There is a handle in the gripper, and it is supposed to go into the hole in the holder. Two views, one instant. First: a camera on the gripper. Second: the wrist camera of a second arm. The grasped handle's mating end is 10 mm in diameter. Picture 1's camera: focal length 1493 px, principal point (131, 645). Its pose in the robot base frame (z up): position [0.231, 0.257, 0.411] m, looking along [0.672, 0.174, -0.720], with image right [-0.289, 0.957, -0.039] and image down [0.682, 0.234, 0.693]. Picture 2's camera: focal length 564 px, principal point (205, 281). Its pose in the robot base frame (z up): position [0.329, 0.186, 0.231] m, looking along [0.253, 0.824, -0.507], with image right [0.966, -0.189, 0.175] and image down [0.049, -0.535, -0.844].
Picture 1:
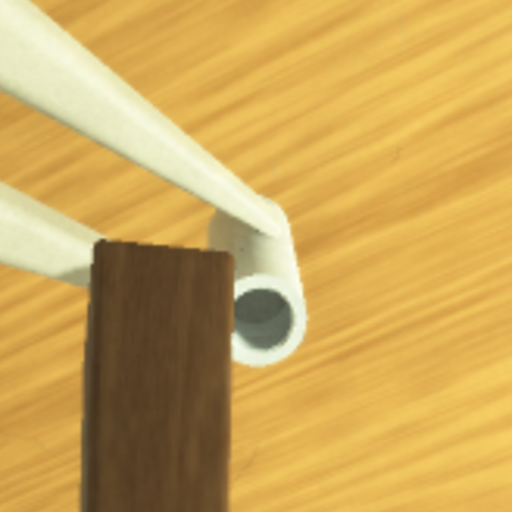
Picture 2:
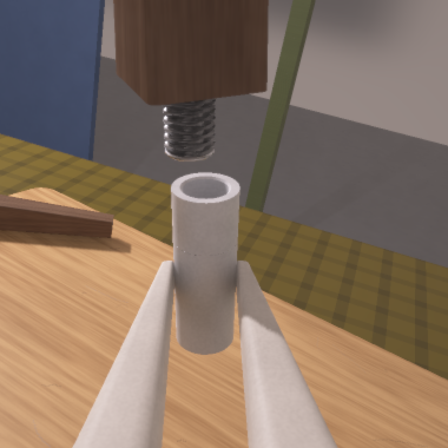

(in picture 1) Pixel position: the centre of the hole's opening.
(259, 321)

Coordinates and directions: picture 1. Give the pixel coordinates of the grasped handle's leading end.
(158, 284)

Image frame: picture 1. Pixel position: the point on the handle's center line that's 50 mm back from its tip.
(155, 413)

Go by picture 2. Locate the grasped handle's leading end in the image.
(189, 152)

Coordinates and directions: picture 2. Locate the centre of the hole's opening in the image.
(205, 187)

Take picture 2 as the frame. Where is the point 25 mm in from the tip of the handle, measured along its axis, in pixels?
(187, 10)

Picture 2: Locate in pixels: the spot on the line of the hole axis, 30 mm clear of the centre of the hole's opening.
(206, 58)

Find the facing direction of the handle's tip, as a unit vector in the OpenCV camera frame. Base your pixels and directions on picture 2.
[0.00, 0.82, 0.58]

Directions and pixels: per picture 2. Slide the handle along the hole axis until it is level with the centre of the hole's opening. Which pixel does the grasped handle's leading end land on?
(190, 232)

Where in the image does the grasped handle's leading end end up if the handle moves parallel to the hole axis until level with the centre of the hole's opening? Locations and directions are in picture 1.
(159, 247)

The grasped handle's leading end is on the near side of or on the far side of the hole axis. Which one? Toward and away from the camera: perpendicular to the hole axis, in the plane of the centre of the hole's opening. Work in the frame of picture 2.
Near side

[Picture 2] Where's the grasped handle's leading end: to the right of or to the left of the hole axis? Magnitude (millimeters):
Left, 3.4 mm

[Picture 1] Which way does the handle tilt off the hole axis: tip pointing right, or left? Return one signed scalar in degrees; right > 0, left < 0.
0

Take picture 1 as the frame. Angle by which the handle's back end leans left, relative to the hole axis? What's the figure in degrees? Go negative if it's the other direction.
0
